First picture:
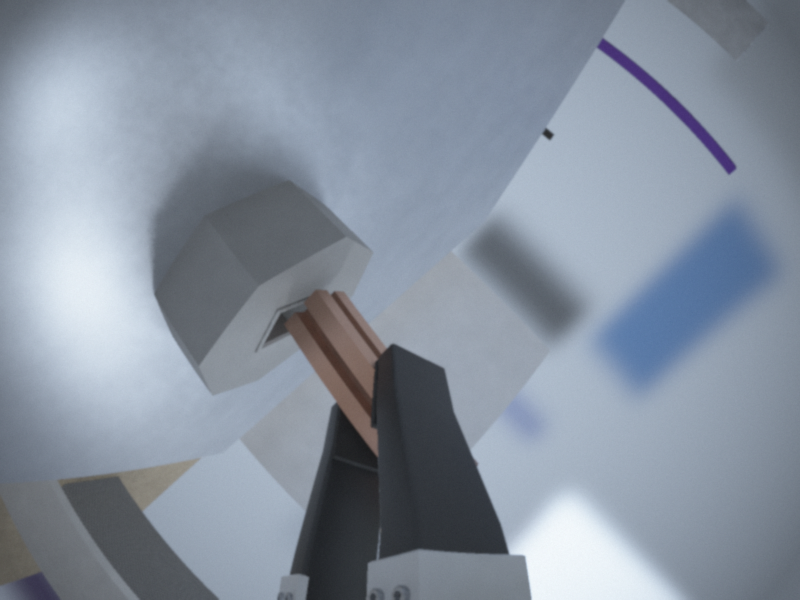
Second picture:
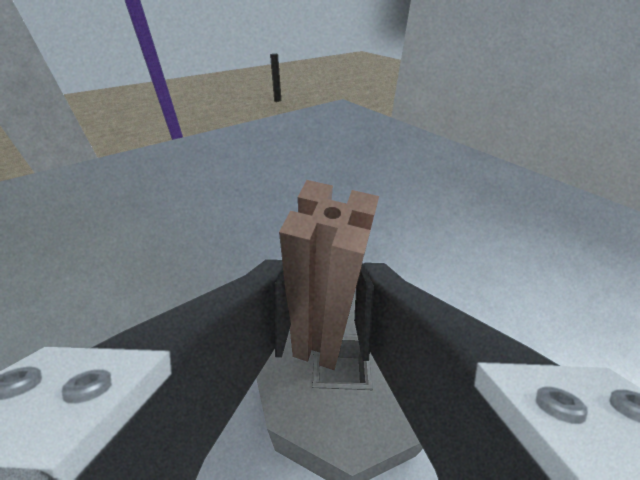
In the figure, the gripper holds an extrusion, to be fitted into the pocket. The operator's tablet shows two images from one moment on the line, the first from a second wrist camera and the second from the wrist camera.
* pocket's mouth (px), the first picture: (289, 323)
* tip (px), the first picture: (314, 307)
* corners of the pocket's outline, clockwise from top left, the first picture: (281, 314), (316, 299), (296, 330), (263, 347)
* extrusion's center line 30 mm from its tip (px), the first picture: (358, 368)
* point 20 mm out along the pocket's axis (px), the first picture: (322, 359)
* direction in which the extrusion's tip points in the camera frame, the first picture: [-0.61, -0.75, 0.25]
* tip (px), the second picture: (319, 342)
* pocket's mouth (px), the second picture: (341, 358)
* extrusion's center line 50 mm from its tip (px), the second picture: (324, 289)
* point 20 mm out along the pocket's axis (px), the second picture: (344, 336)
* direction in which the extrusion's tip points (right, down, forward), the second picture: [-0.04, 0.63, 0.78]
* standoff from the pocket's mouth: 3 mm
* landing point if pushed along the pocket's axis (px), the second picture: (319, 346)
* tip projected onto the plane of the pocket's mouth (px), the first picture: (310, 302)

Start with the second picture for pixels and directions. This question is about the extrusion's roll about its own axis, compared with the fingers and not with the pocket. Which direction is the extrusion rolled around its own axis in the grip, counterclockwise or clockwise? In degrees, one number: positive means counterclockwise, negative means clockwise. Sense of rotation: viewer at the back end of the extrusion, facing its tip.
-15

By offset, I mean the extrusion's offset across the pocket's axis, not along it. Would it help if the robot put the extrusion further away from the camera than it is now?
No

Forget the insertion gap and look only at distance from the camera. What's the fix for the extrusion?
Move it toward the camera.

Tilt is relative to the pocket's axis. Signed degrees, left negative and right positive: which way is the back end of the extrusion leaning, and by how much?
+2°

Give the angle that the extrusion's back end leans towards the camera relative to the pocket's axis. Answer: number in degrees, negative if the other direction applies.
8

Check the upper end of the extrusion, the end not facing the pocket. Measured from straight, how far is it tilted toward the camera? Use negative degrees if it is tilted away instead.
8°

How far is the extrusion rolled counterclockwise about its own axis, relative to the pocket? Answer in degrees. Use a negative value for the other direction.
-15

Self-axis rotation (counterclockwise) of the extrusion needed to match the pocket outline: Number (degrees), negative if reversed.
15

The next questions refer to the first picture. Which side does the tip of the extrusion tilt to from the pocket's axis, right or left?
right

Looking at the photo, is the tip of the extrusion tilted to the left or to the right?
To the right.
